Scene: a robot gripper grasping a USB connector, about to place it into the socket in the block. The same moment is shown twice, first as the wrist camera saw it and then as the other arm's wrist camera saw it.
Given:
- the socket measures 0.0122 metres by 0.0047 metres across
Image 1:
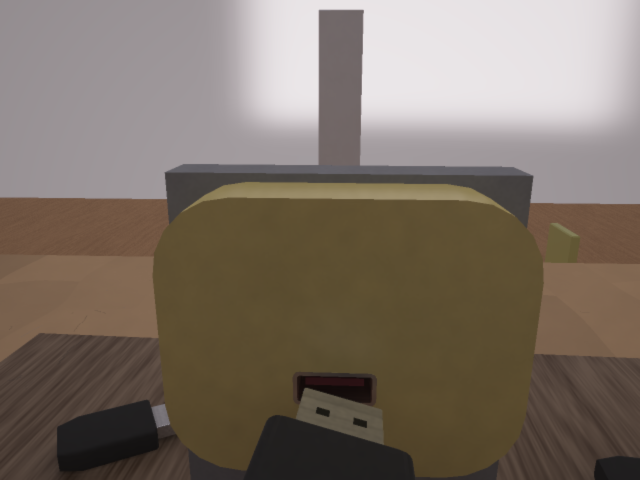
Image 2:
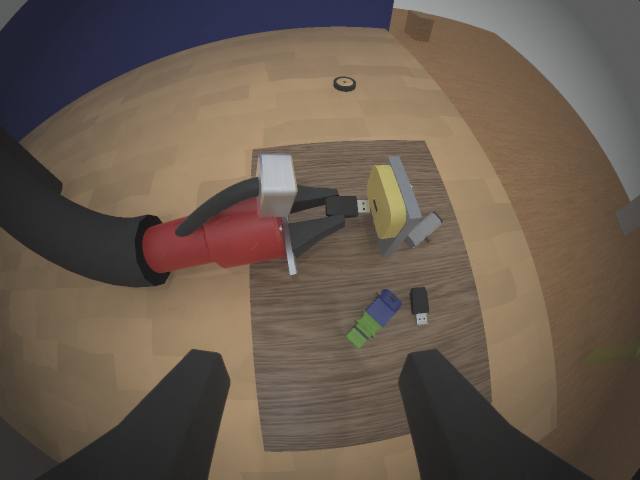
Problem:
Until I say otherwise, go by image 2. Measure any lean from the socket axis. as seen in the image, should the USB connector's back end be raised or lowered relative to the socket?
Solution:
it should be lowered.

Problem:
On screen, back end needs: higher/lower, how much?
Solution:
Lower, 6°

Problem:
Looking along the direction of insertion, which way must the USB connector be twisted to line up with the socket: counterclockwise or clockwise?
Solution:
counterclockwise

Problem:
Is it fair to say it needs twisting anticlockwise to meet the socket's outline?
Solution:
Yes

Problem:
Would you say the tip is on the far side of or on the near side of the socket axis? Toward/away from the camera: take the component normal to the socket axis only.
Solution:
near side

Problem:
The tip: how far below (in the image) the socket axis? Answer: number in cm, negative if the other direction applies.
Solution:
0.05

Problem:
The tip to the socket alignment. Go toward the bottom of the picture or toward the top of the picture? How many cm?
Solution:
up, 0.05 cm

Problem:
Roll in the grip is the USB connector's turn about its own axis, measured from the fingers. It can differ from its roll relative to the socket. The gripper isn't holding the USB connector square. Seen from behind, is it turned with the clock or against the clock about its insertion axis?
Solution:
It's turned with the clock.

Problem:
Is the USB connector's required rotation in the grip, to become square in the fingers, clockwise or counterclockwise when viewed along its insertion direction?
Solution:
Counterclockwise

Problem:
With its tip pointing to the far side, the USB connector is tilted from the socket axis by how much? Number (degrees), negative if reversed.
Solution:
4
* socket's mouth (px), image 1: (334, 389)
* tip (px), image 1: (339, 411)
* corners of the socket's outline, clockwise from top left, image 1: (296, 375), (372, 377), (371, 403), (297, 400)
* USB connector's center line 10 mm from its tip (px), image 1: (335, 449)
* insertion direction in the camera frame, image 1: [0.05, -0.28, 0.96]
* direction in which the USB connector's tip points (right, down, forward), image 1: [0.10, -0.17, 0.98]
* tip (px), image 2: (368, 206)
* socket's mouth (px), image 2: (375, 205)
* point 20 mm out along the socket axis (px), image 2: (354, 207)
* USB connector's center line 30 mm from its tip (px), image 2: (337, 206)
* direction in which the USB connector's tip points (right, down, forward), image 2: [0.99, -0.03, 0.13]
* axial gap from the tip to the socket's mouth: 0.67 cm
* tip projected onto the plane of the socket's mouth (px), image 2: (375, 206)
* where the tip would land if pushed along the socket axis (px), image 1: (340, 386)

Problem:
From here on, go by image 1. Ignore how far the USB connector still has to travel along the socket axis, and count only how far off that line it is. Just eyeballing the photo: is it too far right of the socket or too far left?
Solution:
It's too far right.

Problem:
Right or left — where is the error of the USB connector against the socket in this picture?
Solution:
Right
